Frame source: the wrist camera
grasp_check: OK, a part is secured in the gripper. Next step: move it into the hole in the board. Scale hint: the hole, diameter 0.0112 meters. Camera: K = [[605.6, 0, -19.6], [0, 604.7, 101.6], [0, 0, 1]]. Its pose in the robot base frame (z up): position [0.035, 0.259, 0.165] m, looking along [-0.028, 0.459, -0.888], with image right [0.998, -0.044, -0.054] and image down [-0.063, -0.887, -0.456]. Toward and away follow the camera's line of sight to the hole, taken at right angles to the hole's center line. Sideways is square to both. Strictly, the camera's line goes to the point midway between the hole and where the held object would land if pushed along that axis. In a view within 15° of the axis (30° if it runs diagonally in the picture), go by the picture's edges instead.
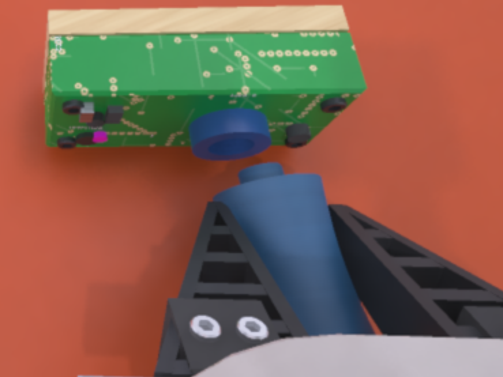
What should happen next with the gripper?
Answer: Tilt the part's rear end 5.5° left and 6.2° to the near side, pivoting on its tip. Move the part 5 mm left and 4 mm to the near side. Then push it straight in.
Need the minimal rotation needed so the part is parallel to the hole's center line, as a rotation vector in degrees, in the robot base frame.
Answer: [-4, 0, -7]
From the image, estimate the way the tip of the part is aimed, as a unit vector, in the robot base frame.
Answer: [-0.07, 1.00, 0.07]
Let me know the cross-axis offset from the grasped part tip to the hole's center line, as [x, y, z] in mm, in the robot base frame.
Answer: [-6.4, 0.4, 1.4]
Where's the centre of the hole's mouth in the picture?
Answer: [231, 147]
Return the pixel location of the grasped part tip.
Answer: [259, 169]
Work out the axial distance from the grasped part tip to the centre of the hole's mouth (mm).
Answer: 5 mm
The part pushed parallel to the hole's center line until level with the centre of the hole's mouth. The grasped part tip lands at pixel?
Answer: [254, 149]
